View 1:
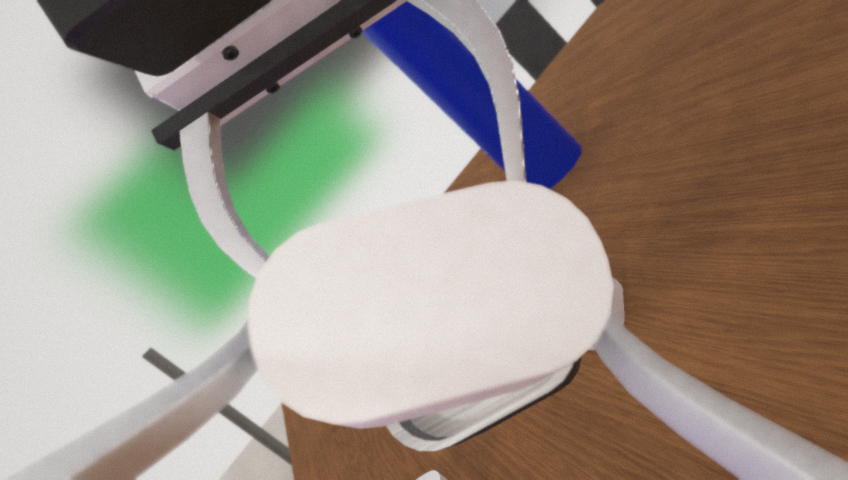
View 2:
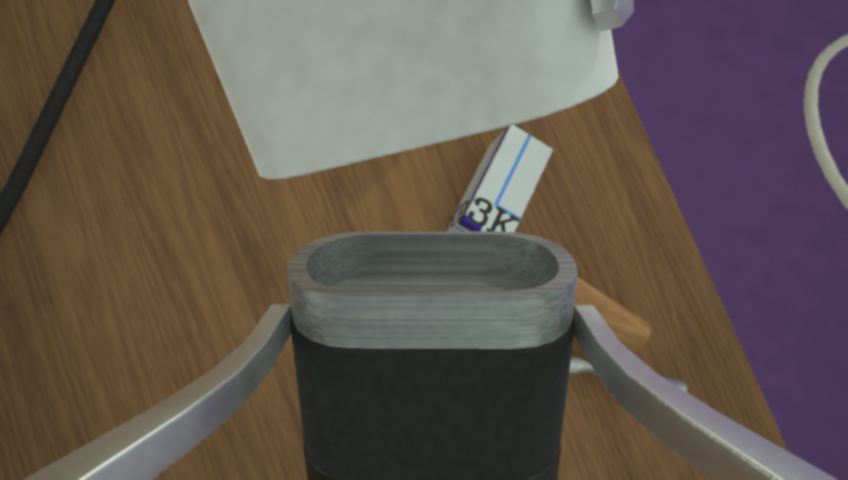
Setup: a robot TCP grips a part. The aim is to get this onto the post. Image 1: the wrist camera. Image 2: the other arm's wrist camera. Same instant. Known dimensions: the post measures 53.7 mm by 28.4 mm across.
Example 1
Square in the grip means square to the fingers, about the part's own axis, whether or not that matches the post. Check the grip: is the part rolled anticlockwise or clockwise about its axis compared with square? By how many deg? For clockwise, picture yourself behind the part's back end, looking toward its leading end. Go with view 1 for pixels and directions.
Anticlockwise, 14°
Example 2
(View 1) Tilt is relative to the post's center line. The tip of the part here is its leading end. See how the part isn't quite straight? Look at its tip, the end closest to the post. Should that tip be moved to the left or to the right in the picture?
Right
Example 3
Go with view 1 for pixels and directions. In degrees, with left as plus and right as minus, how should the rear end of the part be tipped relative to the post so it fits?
+15°
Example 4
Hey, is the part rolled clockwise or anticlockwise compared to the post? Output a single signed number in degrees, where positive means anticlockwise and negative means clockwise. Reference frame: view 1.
-13
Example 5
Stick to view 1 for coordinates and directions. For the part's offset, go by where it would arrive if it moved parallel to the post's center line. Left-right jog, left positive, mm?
-3 mm
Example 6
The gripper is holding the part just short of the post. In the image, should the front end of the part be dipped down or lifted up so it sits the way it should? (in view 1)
up
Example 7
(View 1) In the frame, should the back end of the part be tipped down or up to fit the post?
down
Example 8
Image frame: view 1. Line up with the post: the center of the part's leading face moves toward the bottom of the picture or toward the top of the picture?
Down
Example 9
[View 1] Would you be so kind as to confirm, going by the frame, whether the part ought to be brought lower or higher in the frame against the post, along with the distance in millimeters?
Lower, 7 mm
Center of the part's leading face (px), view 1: (431, 330)
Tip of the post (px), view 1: (470, 366)
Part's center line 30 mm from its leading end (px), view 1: (431, 295)
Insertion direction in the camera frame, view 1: [0.28, 0.23, 0.93]
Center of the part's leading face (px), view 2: (428, 124)
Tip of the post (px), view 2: (432, 259)
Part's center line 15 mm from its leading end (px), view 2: (400, 27)
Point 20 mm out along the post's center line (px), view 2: (432, 156)
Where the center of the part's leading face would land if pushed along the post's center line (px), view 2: (428, 277)
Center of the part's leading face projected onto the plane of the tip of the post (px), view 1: (459, 339)
